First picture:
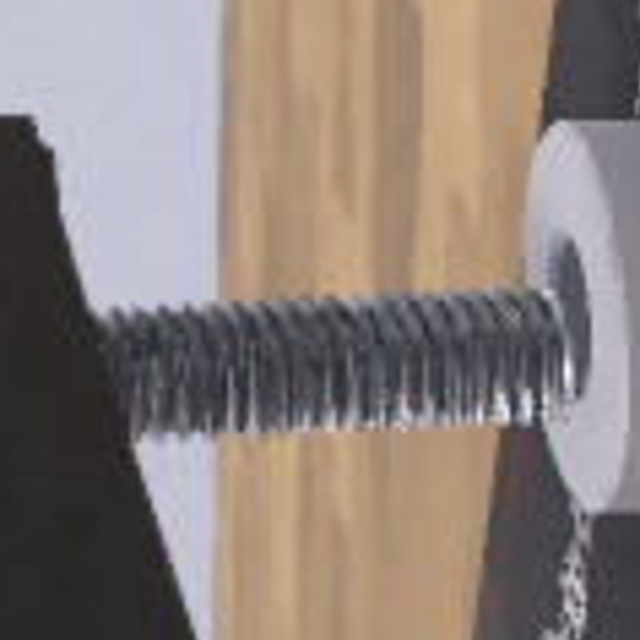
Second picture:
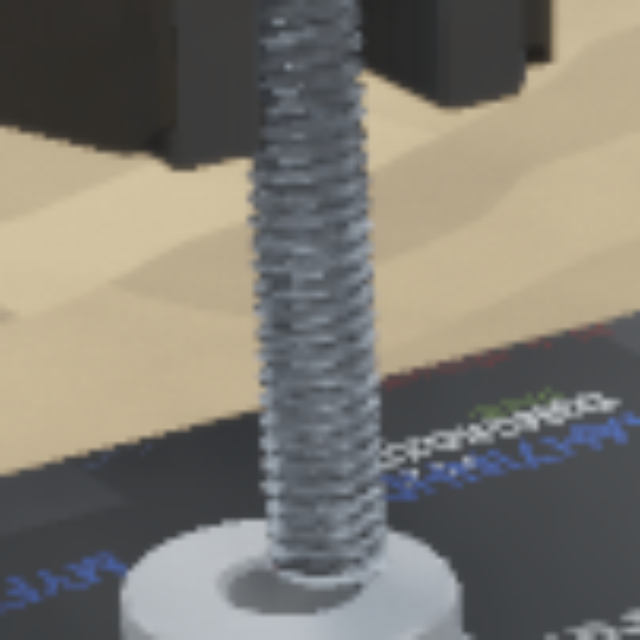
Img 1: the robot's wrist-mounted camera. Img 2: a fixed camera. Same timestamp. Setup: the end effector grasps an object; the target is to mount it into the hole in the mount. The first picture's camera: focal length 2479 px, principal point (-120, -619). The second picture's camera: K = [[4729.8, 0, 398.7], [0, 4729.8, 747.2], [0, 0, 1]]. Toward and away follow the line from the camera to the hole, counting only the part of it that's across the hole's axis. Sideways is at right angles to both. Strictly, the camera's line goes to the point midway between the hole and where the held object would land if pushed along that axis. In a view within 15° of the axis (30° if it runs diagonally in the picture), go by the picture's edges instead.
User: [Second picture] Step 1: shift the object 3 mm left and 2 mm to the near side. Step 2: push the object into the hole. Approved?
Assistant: No. Swing the object's back end 4 deg to the near side, pivoting on its tip. Then make that move, and guide it straight in.
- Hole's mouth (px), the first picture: (568, 311)
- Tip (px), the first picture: (556, 352)
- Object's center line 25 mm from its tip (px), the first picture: (146, 373)
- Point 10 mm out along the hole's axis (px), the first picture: (401, 311)
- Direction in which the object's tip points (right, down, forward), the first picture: [1.00, -0.03, 0.06]
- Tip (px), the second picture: (328, 566)
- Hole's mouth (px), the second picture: (289, 583)
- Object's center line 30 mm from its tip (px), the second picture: (304, 117)
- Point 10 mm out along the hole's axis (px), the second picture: (286, 441)
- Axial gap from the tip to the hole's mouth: 0 mm
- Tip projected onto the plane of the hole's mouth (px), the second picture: (328, 572)
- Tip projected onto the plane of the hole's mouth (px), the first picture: (563, 352)
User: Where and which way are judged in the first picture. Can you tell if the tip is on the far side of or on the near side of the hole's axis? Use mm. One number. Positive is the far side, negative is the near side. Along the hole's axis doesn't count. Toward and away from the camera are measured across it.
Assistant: 2
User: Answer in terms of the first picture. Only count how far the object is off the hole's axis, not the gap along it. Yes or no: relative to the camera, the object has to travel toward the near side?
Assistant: Yes
